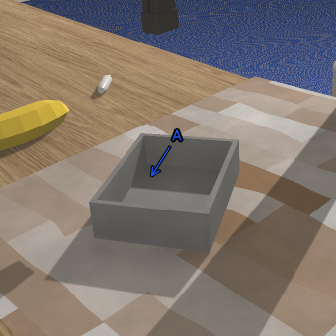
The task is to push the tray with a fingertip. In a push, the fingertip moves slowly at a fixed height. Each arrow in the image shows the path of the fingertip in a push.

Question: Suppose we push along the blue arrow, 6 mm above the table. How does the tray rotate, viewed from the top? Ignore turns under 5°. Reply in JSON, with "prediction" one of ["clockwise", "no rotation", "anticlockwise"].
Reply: {"prediction": "anticlockwise"}
